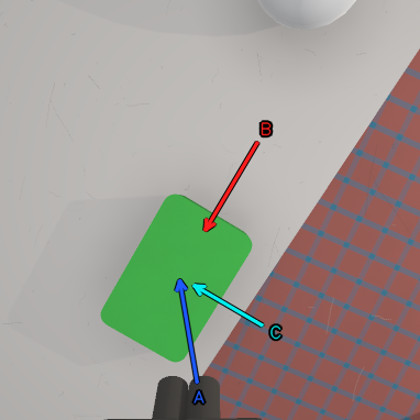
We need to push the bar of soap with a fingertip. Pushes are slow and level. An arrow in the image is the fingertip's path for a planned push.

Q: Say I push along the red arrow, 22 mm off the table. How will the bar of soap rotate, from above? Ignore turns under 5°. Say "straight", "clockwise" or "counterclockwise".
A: straight
